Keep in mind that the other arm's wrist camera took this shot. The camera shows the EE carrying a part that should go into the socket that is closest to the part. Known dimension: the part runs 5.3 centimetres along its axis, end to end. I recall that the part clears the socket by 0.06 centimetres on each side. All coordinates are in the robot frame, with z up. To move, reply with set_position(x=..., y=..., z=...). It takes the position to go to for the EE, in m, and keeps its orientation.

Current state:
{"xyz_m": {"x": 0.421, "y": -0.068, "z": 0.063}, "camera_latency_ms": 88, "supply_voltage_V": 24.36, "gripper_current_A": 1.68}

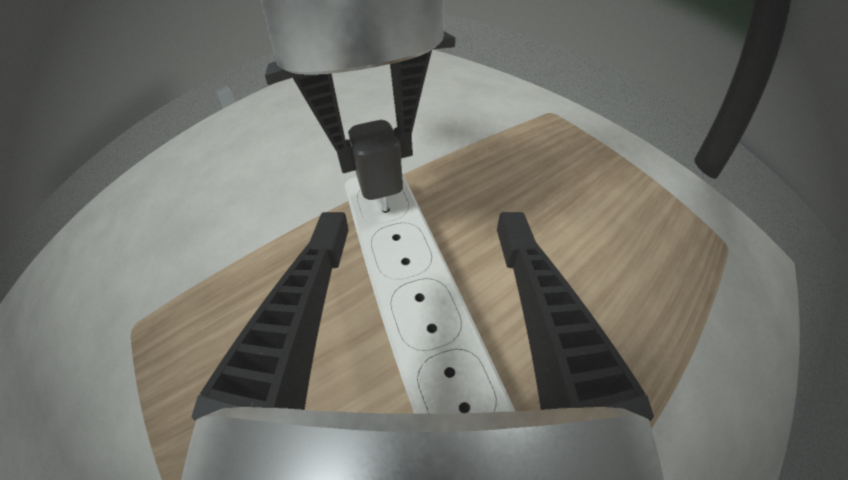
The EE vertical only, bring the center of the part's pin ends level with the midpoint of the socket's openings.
set_position(x=0.421, y=-0.068, z=0.062)

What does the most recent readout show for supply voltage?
24.36 V

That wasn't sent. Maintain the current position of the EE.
set_position(x=0.421, y=-0.068, z=0.063)
